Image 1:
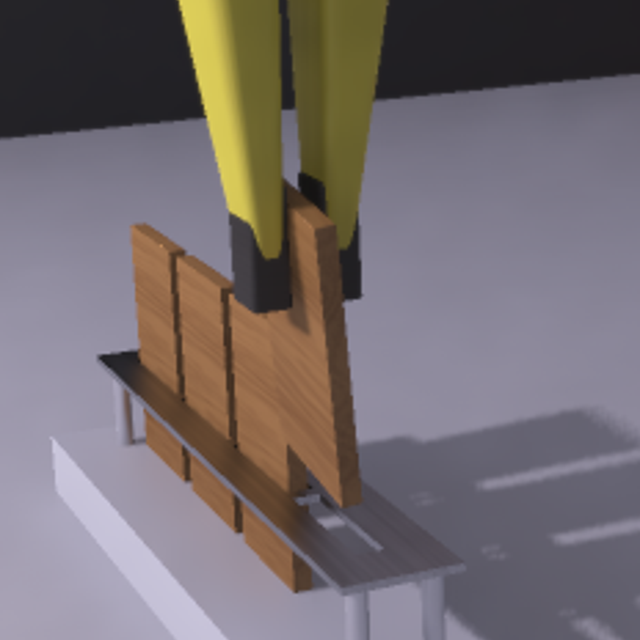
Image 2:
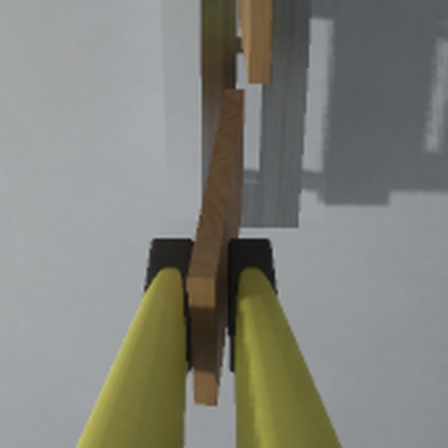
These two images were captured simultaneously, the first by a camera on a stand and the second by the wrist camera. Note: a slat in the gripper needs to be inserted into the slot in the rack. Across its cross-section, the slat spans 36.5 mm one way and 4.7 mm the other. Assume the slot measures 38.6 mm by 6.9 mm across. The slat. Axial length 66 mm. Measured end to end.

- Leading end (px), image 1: (320, 469)
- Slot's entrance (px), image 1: (337, 523)
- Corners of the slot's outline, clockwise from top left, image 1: (292, 498), (320, 493), (384, 549), (355, 554)
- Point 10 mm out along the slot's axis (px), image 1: (335, 481)
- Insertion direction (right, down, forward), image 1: [0.03, 0.96, 0.29]
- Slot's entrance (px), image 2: (248, 121)
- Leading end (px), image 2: (234, 150)
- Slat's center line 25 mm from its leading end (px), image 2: (225, 210)
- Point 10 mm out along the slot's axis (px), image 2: (250, 135)
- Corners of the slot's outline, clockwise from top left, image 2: (236, 54), (262, 54), (258, 183), (235, 183)
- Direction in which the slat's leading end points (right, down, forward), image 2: [0.11, -0.66, 0.74]
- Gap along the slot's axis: 15 mm
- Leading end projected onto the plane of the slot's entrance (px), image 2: (233, 128)
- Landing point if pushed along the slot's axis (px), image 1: (323, 529)
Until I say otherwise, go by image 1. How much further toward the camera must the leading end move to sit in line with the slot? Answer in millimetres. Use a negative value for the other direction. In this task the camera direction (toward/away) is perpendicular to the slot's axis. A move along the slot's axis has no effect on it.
-4
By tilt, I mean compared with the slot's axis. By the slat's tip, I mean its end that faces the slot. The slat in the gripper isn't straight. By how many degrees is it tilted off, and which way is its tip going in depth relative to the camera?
10°, tip away from the camera
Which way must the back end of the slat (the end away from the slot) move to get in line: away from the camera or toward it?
Away from the camera
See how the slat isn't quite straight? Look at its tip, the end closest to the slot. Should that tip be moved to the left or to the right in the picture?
Left
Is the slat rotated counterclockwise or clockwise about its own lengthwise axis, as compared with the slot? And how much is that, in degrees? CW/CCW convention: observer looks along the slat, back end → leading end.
0 degrees
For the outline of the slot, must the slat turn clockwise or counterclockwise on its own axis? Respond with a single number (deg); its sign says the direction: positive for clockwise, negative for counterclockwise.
0
